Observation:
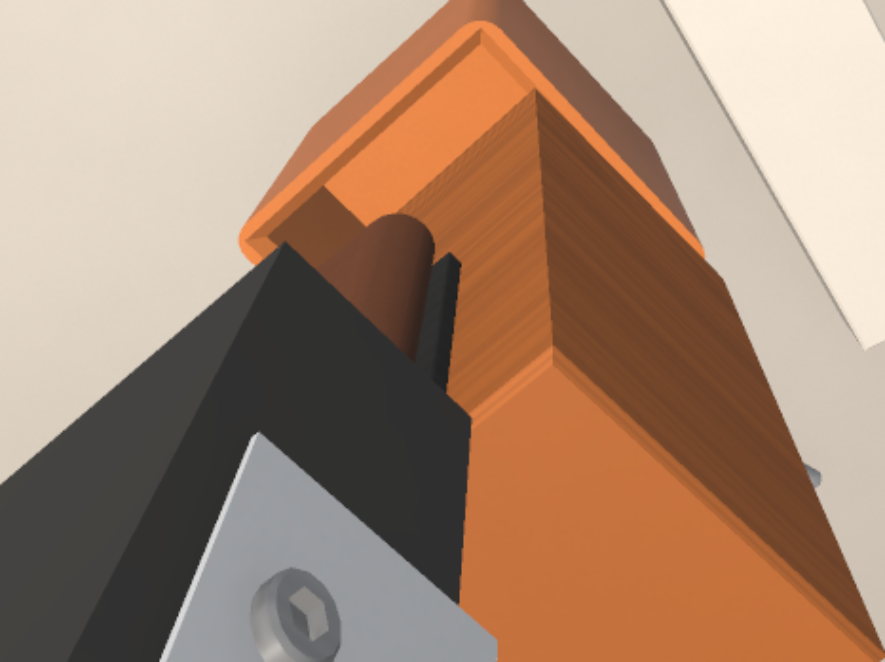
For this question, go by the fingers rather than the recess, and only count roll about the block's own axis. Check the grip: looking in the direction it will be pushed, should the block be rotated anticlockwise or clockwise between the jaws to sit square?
It should be rotated clockwise between the jaws.
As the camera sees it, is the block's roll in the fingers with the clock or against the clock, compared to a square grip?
against the clock
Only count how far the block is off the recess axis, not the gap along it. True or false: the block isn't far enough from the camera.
False
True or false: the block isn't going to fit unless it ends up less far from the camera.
True
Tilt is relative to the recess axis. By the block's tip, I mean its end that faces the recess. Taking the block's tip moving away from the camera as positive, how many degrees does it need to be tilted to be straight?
2°
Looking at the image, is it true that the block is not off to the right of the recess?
No
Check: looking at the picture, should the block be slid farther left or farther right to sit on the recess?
Farther left
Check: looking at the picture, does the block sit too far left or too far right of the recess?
Too far right
